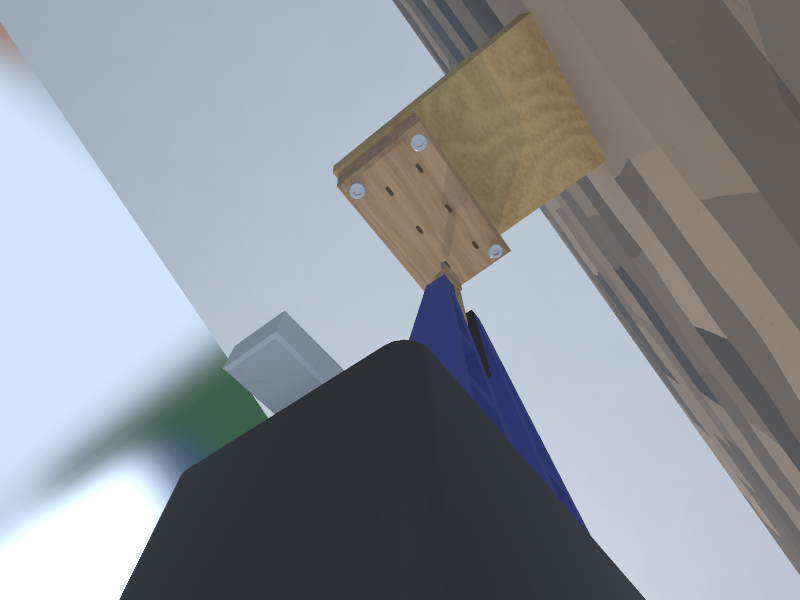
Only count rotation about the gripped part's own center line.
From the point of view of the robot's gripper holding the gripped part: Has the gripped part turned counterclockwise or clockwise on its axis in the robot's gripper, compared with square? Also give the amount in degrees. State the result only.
counterclockwise, 11 deg
